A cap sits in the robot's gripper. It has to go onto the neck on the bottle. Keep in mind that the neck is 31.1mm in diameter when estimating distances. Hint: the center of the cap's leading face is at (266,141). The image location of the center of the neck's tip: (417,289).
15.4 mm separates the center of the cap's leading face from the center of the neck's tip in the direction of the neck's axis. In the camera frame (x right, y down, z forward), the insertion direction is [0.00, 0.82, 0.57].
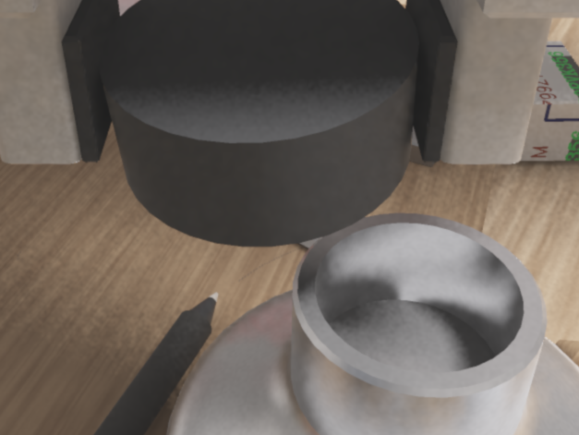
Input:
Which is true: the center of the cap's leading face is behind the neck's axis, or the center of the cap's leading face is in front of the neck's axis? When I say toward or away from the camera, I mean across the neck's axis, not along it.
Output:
behind

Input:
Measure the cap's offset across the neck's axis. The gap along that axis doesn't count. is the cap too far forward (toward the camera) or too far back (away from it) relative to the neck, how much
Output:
too far back, 8 mm

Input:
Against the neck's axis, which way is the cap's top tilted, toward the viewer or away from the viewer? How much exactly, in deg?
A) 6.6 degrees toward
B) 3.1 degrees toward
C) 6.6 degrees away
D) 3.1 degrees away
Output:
A

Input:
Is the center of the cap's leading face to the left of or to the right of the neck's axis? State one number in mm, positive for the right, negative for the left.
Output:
-20

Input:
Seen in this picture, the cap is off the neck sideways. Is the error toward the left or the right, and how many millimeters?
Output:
Toward the left, 20 mm

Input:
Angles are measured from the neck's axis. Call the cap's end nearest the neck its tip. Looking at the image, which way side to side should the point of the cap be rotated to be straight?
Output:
Left

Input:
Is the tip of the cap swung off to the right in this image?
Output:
Yes.

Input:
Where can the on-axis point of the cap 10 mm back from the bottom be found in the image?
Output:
(260,75)

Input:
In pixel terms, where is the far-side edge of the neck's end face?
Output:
(413,213)

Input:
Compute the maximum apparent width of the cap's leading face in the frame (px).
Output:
287 px

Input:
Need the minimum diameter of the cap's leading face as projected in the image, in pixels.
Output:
188 px

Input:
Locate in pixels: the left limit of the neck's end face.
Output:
(298,280)

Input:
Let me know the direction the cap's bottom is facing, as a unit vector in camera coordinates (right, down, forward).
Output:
[0.06, 0.75, 0.66]

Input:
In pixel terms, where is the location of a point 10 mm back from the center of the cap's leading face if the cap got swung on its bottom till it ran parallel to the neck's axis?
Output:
(266,70)

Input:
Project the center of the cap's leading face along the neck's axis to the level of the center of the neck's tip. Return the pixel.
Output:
(267,235)
